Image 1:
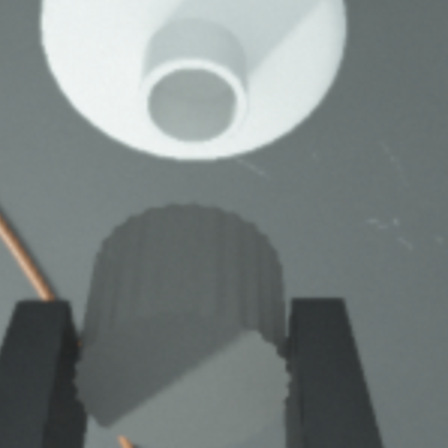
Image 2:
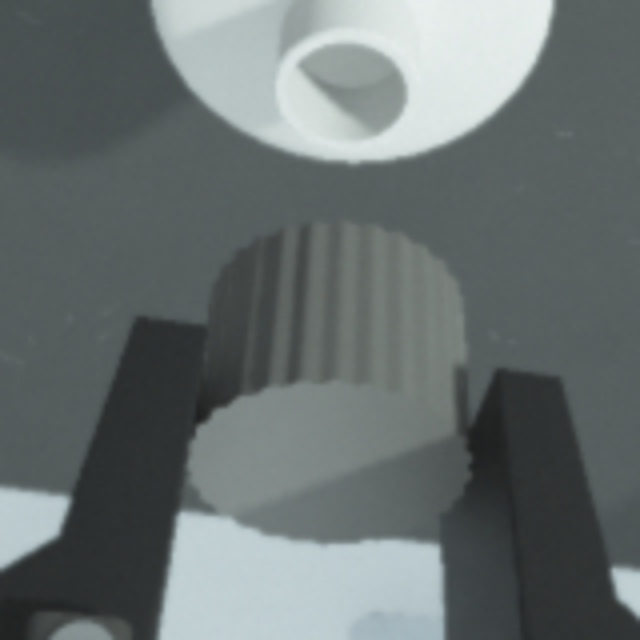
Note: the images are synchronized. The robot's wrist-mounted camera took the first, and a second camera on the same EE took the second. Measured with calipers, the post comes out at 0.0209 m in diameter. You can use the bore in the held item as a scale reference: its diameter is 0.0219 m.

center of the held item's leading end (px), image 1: (188,276)
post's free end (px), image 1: (192,106)
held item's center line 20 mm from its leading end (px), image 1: (182,383)
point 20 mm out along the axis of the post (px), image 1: (190,173)
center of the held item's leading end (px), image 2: (336,311)
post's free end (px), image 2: (347,93)
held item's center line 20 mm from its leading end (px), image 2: (329,465)
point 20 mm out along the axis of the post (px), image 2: (342,184)
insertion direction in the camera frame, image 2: [-0.01, -0.65, 0.76]
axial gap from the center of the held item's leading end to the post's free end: 43.1 mm
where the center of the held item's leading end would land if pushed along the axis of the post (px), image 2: (348,89)
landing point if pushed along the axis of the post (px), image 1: (193,110)

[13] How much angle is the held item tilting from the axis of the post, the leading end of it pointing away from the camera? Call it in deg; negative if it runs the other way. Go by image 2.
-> -2.4

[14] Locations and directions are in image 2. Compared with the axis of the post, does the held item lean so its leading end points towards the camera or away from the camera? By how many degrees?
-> towards, 2.4°

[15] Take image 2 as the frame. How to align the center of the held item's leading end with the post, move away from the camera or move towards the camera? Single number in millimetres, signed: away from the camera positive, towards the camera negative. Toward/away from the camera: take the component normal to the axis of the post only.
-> 0.8

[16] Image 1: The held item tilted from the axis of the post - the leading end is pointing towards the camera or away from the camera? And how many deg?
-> away, 2.3°
